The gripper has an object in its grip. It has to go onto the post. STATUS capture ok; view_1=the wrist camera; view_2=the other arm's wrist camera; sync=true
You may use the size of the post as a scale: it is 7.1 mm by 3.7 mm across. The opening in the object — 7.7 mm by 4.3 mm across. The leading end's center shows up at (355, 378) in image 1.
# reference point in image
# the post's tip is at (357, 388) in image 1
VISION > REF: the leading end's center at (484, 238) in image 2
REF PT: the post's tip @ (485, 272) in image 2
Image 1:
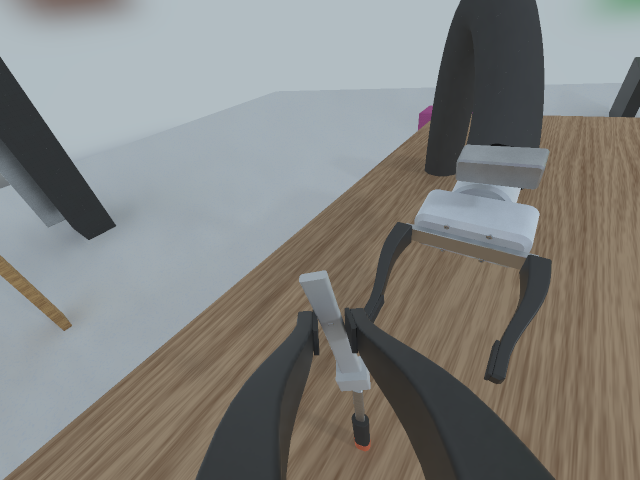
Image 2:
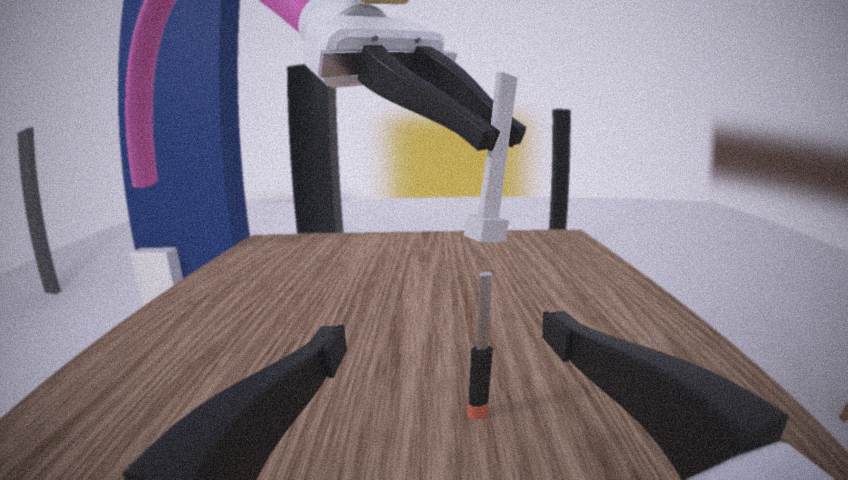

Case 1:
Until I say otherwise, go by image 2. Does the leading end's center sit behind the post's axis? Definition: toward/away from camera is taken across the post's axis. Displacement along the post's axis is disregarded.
yes

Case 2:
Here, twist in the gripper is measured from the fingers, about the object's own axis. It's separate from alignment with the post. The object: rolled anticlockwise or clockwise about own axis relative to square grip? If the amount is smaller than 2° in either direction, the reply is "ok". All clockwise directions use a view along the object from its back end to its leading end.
clockwise

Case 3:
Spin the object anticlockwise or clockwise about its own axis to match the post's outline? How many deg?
15.7° clockwise

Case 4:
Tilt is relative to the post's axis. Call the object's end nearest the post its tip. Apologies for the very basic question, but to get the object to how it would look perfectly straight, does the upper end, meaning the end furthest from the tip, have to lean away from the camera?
No

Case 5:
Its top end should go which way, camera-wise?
Toward the camera.

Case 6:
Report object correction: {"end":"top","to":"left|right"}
{"end":"top","to":"left"}

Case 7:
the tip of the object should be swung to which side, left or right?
right

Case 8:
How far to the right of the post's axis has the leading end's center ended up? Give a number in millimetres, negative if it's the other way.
-1

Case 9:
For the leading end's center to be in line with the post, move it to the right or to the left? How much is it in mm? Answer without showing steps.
1 mm right
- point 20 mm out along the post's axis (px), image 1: (355, 373)
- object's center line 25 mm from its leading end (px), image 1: (345, 355)
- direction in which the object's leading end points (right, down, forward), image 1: [0.29, 0.77, 0.56]
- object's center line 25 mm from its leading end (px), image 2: (492, 191)
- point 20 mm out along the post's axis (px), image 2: (486, 236)
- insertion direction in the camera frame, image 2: [0.02, 0.96, 0.28]
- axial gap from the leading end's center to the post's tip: 18 mm
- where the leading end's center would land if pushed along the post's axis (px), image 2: (483, 271)
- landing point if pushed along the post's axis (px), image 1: (356, 392)
